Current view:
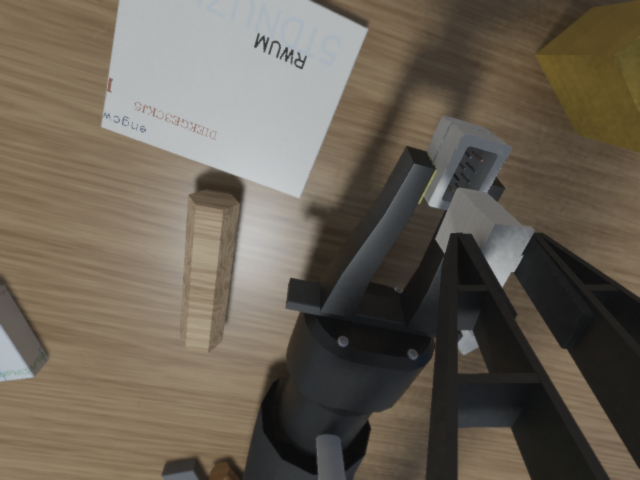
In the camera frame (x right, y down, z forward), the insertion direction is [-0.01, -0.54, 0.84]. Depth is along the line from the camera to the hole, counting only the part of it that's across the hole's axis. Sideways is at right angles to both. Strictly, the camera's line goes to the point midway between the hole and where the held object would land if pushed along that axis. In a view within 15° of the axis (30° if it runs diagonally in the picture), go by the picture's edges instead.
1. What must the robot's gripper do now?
Swing the gripped piece's tail end 3° left, pivoting on its leading end. Roll it 4° clockwise, as seen from its tail end. Move the gripped piece 9.5 mm right and 4.4 mm towards the camera. Then slide it straight in.
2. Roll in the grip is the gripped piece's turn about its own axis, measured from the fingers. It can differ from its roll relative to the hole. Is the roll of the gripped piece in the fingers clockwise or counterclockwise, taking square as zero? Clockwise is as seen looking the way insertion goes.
Clockwise
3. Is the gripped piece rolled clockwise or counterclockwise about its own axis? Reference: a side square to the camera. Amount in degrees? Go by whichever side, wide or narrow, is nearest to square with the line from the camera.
Counterclockwise, 35°
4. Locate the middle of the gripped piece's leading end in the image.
[460, 216]
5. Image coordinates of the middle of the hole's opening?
[468, 178]
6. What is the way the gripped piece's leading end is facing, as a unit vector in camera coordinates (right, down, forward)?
[-0.06, -0.52, 0.85]
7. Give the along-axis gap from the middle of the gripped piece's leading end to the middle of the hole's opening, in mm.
9.6 mm
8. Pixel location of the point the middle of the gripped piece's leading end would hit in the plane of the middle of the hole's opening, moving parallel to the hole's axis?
[451, 203]
